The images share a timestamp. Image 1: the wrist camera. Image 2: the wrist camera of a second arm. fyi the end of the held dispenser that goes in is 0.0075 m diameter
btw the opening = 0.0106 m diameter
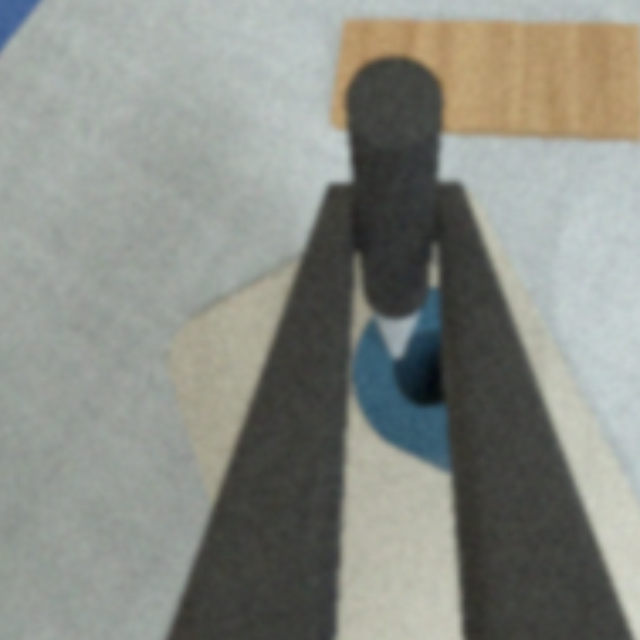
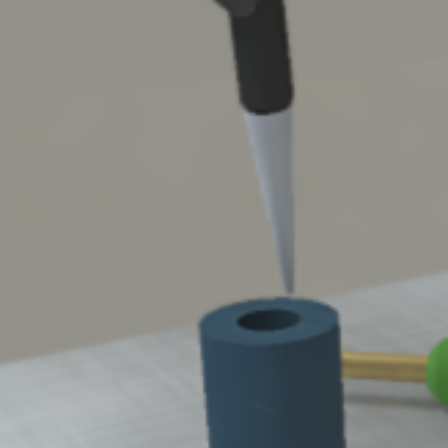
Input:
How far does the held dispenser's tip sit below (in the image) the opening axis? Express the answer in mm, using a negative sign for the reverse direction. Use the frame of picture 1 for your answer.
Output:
-2
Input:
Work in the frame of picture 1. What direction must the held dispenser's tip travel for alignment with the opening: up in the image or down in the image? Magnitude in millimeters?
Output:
down, 2 mm
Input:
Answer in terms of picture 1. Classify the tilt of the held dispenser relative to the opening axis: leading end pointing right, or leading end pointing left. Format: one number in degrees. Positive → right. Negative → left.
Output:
-11
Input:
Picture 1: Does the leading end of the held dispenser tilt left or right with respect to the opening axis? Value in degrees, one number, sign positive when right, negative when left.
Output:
-11
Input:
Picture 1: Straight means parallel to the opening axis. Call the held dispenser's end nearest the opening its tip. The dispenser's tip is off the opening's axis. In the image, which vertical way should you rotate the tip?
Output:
Up
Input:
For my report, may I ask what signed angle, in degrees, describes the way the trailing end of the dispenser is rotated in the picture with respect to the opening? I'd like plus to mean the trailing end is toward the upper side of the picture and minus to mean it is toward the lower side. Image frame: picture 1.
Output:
+4°
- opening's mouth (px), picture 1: (428, 368)
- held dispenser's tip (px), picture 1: (396, 352)
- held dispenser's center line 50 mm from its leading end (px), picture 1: (395, 241)
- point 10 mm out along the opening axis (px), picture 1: (416, 357)
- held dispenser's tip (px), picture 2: (289, 292)
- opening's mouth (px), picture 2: (269, 320)
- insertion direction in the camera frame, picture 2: [0.06, 0.93, 0.37]
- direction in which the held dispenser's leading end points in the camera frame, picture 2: [0.11, 0.83, 0.54]
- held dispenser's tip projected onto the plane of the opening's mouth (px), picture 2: (291, 313)
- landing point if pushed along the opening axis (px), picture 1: (401, 356)
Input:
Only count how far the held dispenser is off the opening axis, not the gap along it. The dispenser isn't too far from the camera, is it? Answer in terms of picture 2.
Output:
Yes, it is.
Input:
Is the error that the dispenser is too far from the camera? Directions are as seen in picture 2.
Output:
Yes
